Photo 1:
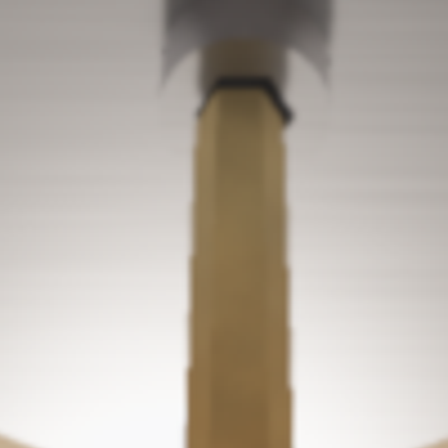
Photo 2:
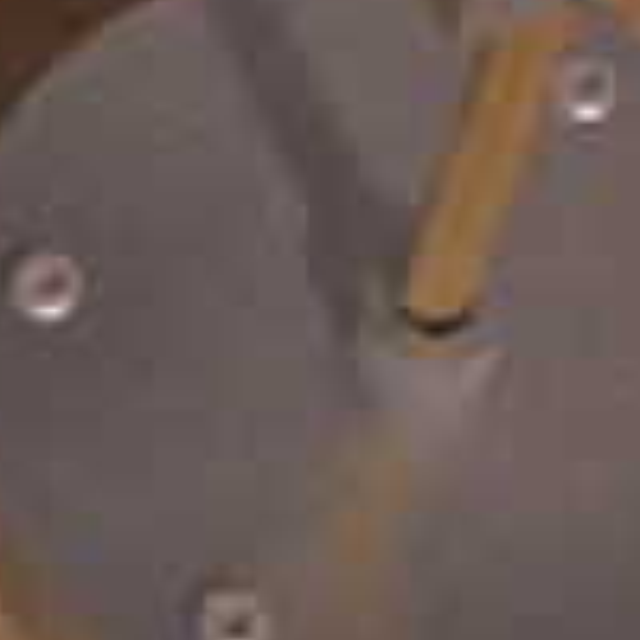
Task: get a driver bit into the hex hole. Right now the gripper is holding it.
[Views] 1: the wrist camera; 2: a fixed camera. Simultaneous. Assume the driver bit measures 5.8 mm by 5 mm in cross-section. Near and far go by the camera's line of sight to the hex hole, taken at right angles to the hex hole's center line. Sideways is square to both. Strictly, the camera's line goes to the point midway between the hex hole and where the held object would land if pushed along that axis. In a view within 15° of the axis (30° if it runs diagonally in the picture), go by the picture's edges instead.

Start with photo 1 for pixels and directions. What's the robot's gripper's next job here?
It's lined up and straight, so slide it straight in.
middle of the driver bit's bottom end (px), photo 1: (239, 121)
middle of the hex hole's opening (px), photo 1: (244, 115)
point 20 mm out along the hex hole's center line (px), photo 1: (243, 292)
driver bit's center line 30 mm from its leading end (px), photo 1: (239, 413)
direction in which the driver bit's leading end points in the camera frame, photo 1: [0.01, -0.60, 0.80]
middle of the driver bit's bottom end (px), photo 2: (432, 294)
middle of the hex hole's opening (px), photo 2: (435, 301)
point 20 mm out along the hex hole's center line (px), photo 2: (480, 174)
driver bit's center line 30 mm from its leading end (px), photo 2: (503, 99)
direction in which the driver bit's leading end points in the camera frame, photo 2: [-0.03, 0.60, 0.80]
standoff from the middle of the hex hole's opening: 1 mm
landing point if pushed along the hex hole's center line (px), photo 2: (430, 301)
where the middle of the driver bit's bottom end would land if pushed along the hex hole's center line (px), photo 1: (239, 113)
